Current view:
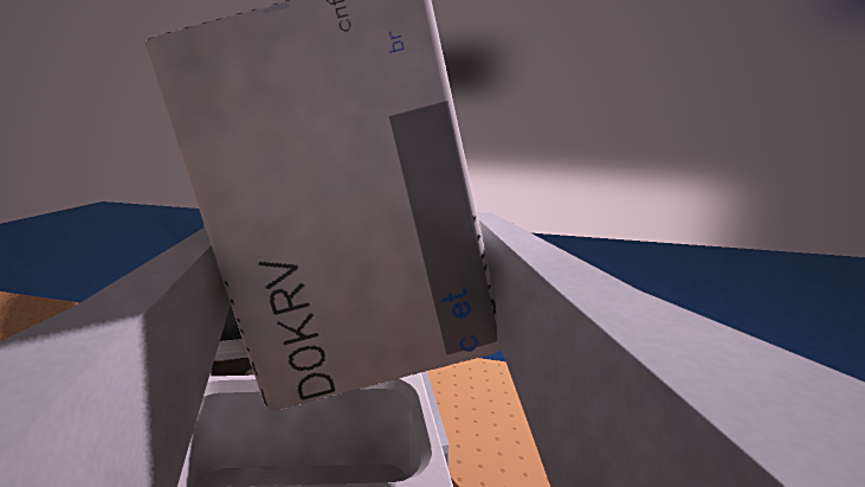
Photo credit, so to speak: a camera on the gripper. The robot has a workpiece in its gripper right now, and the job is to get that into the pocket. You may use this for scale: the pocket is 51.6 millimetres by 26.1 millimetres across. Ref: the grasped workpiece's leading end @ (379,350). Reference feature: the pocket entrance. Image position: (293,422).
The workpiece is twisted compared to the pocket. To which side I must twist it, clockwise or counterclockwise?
Clockwise
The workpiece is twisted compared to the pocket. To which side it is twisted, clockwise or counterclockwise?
Counterclockwise
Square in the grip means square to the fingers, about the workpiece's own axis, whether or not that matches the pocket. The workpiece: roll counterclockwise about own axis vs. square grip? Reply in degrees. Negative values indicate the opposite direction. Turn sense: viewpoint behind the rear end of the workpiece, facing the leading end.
2
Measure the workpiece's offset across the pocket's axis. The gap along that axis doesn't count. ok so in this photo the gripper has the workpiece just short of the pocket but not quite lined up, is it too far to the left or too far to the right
too far to the right
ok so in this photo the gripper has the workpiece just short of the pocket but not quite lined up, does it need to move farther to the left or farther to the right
farther to the left
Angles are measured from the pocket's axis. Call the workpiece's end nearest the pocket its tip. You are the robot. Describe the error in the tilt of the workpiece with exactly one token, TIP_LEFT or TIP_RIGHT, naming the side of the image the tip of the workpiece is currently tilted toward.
TIP_RIGHT
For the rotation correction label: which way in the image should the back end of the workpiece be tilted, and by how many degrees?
Right, 13°
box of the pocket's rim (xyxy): [140, 380, 426, 479]
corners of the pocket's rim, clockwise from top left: (195,386), (406,380), (426,471), (140,479)
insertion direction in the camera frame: [0.03, 0.99, 0.16]
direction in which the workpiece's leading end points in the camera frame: [0.25, 0.95, 0.16]
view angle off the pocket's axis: 51°
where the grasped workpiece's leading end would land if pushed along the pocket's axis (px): (380,418)
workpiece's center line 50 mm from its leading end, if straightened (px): (375,102)
